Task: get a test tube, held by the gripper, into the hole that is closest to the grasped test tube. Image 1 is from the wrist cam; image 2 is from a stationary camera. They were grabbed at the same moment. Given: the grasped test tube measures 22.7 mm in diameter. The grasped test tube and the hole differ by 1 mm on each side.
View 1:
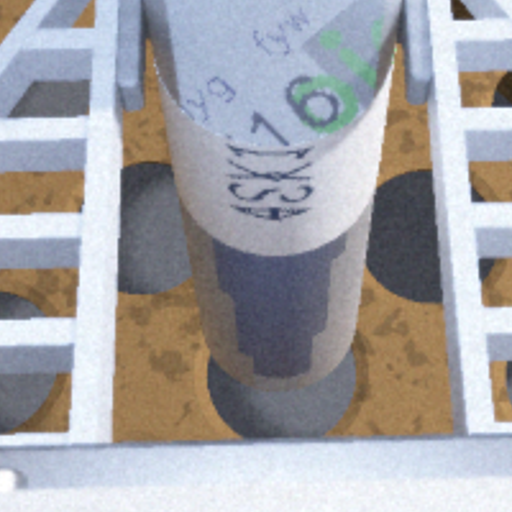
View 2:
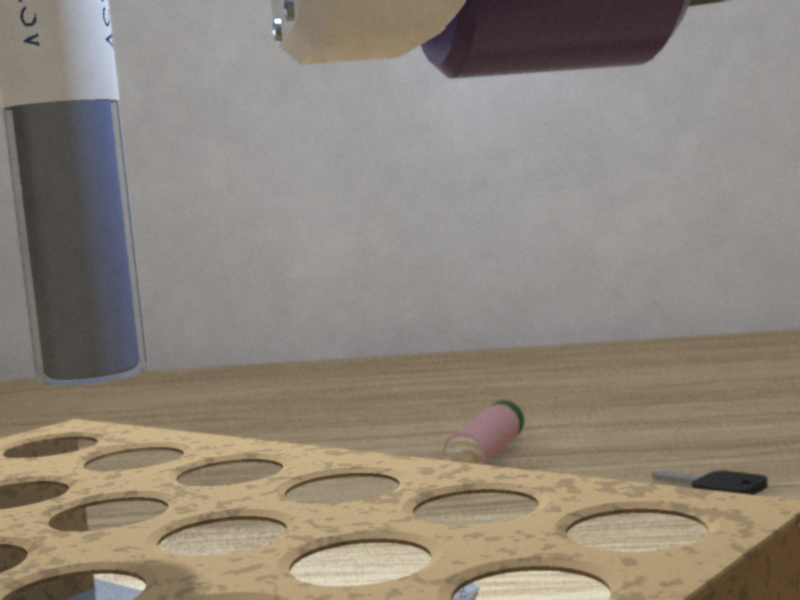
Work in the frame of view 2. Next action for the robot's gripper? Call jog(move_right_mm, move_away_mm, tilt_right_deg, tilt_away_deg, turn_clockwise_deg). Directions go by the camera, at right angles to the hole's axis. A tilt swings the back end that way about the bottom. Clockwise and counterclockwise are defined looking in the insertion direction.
jog(0.0, 0.3, 0, 0, 0)
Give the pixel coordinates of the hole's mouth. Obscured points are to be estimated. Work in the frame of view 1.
(281, 370)
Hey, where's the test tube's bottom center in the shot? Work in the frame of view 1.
(278, 315)
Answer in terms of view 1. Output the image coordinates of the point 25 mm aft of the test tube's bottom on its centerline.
(277, 254)
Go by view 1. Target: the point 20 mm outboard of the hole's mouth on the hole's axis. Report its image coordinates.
(280, 333)
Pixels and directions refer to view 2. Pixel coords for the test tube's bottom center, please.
(93, 375)
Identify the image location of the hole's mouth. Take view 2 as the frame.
(108, 510)
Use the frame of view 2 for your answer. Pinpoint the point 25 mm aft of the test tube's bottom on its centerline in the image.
(78, 254)
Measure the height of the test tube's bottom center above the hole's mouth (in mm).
28.6 mm
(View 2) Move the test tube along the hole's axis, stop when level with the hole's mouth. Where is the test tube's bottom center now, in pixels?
(108, 510)
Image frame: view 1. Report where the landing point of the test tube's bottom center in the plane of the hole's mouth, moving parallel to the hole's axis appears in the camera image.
(279, 370)
